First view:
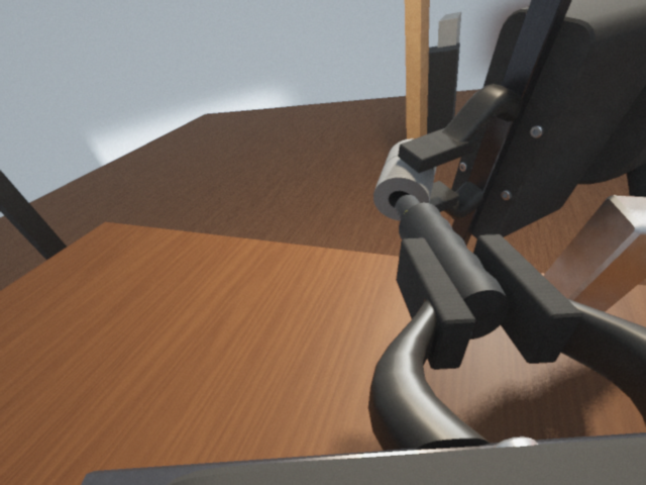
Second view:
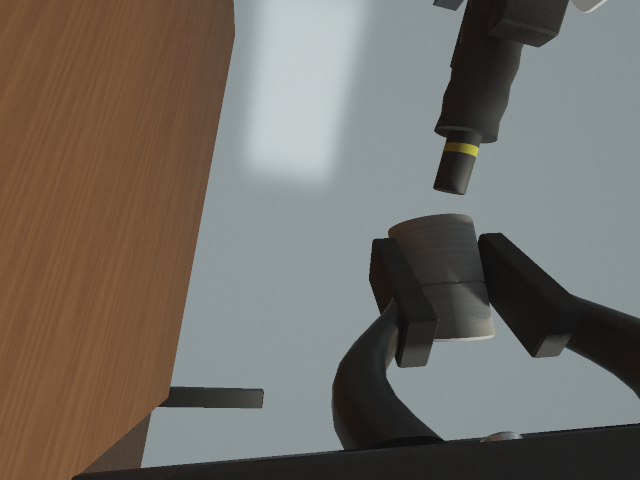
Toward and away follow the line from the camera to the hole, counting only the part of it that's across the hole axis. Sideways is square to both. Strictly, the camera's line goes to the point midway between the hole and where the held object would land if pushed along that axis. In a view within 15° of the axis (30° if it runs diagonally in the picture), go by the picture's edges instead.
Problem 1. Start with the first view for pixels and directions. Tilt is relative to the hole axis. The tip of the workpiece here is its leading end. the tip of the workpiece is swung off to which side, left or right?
left
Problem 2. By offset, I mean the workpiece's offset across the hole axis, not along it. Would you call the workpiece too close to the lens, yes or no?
Yes
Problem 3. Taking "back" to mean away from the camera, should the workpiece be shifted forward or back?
back
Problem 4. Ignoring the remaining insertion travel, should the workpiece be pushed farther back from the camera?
Yes.
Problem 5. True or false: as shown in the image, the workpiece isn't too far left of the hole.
True
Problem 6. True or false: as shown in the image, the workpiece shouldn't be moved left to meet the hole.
False
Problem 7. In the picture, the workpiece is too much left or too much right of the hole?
Too much right
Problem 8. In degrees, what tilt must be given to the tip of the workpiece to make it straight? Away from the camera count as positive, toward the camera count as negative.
-18°
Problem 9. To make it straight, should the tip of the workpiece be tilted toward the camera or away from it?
The tip should be tilted 18° toward the camera.
